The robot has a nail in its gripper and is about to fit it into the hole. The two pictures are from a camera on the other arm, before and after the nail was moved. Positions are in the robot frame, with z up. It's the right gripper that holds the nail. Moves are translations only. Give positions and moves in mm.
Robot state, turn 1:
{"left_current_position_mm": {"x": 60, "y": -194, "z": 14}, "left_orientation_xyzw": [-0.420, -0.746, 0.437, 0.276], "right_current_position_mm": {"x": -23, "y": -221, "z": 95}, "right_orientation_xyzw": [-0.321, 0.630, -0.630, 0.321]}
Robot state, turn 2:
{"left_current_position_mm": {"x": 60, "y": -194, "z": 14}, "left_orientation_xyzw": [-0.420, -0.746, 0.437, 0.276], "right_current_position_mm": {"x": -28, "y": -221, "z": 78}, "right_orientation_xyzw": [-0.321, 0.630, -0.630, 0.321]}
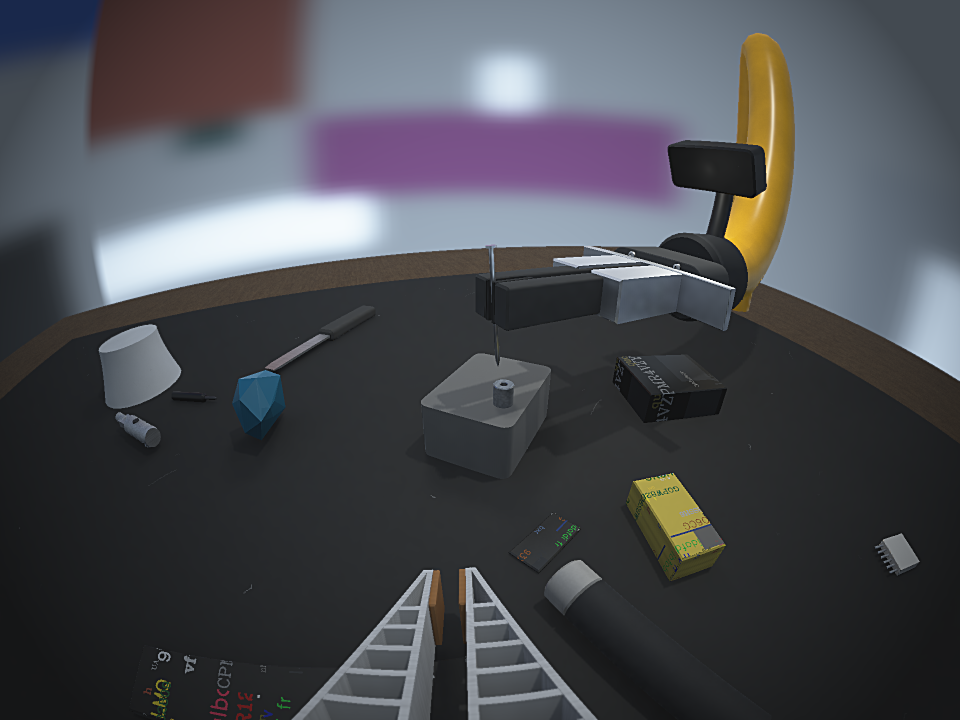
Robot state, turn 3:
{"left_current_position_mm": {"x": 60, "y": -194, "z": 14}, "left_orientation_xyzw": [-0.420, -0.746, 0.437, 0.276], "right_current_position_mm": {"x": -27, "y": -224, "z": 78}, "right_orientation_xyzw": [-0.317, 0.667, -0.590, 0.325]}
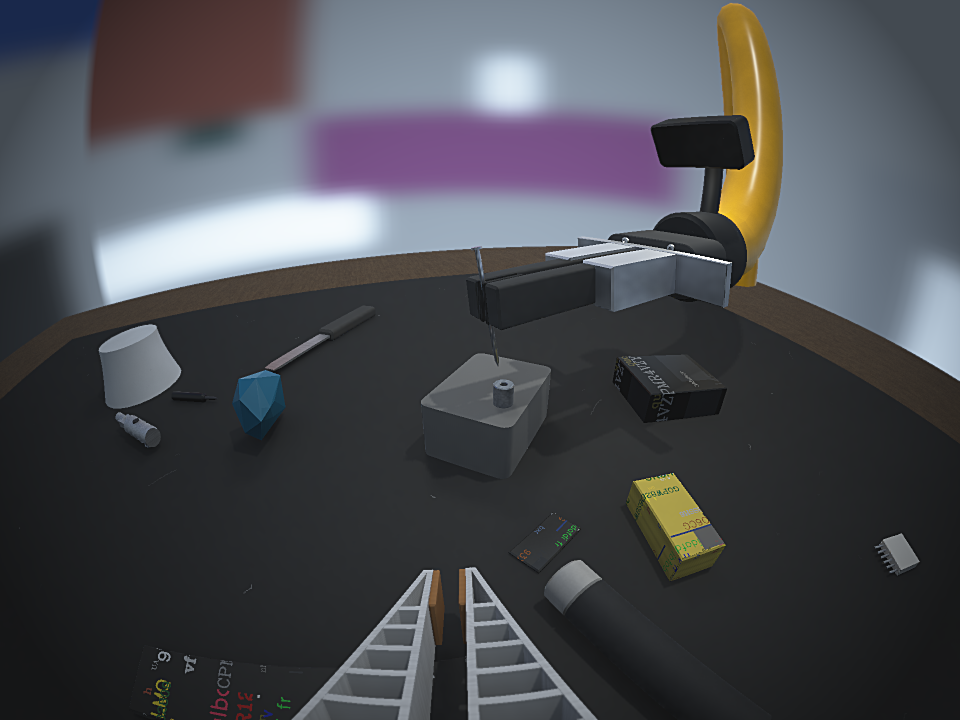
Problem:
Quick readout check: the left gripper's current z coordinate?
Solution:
14 mm
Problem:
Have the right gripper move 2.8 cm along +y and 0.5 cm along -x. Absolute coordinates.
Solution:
{"x": -32, "y": -196, "z": 78}
